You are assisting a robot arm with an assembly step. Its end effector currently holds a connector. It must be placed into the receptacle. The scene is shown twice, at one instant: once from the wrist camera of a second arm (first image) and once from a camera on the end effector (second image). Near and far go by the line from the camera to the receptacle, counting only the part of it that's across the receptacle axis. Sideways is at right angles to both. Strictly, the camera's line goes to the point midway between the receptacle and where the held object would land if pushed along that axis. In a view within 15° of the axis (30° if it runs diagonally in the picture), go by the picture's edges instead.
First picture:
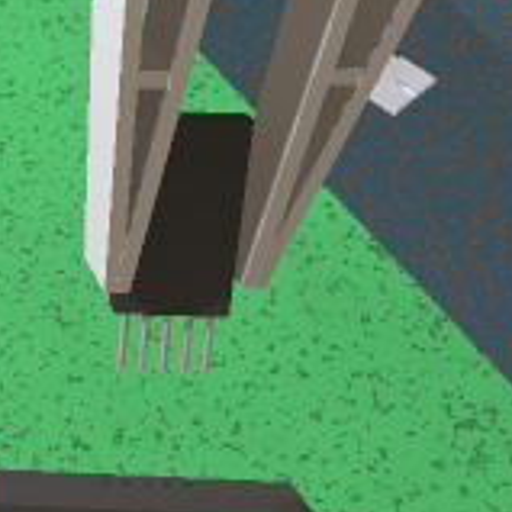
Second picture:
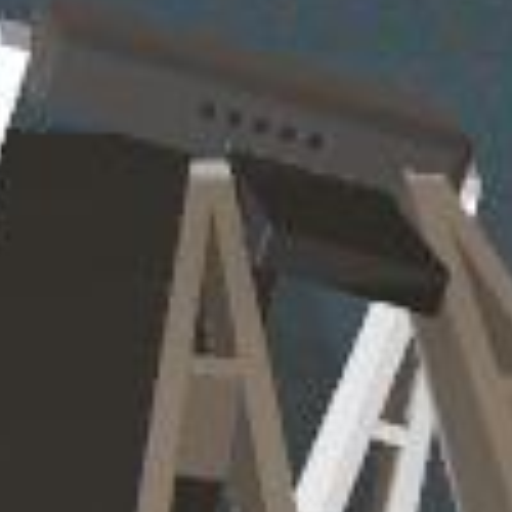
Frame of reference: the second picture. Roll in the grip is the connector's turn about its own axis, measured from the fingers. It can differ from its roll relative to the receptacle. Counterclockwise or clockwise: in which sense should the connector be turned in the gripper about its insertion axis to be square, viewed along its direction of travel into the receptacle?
Counterclockwise
